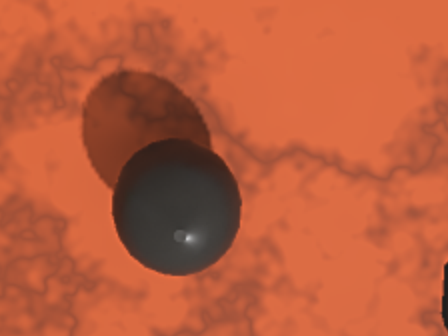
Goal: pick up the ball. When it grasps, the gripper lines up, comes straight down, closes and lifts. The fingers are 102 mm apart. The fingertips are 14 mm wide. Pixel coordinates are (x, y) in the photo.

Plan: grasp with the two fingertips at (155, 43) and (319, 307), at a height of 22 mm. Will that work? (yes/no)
no
